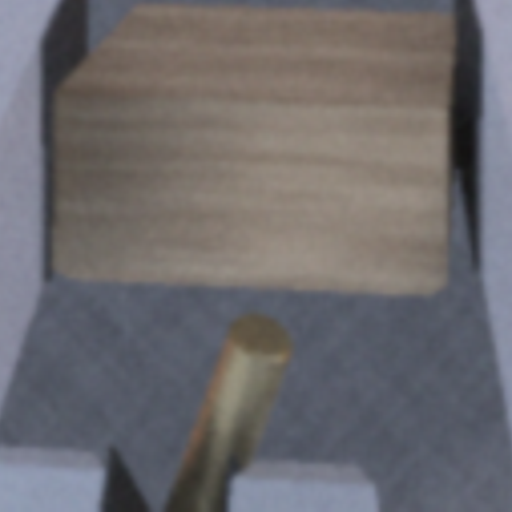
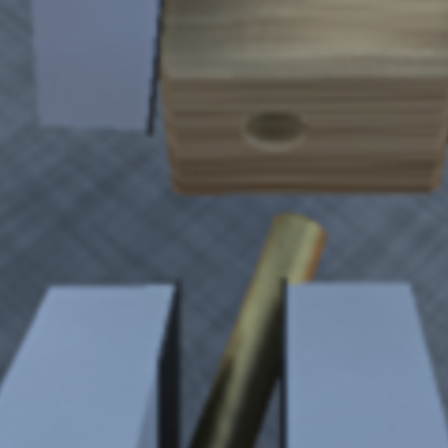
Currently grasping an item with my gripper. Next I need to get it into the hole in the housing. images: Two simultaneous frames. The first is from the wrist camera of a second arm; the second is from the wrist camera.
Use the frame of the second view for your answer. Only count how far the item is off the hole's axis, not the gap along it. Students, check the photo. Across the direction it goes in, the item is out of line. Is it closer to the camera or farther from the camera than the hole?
Farther
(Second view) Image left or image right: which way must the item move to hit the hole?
Image left
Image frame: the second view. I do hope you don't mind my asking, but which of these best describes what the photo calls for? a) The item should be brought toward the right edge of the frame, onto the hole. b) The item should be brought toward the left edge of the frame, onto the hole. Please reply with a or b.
b
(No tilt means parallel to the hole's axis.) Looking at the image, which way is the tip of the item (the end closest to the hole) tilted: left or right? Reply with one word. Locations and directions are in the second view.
right
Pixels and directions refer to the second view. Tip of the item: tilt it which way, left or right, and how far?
19.4° to the left
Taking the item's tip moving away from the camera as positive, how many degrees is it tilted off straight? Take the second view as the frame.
-6.9°
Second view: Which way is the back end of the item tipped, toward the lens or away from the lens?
Away from the lens
